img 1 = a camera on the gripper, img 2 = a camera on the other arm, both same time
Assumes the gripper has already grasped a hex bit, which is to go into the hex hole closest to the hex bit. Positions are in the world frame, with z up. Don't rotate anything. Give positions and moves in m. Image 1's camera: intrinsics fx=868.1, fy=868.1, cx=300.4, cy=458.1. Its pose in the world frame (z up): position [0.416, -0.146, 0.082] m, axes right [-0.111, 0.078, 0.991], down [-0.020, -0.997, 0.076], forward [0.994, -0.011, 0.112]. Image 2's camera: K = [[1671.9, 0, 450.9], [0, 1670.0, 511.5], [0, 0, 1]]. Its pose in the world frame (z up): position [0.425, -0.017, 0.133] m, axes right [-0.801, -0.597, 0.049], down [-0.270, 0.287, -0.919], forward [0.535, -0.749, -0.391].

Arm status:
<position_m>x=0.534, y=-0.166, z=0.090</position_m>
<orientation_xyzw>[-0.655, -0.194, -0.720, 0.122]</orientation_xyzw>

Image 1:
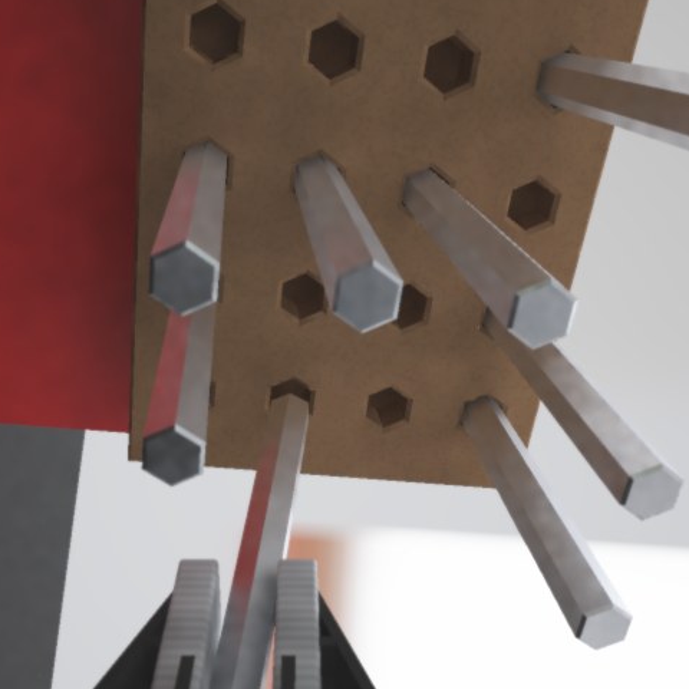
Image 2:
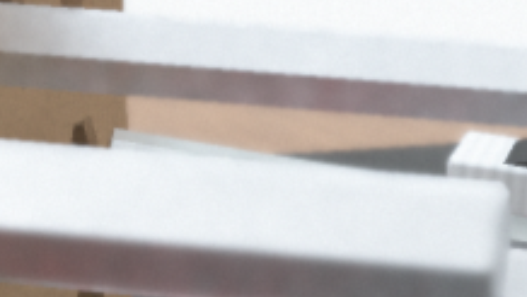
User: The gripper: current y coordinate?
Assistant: -0.166
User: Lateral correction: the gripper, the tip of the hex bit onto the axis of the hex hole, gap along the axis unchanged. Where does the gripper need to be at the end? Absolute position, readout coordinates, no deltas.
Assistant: x=0.534, y=-0.166, z=0.090
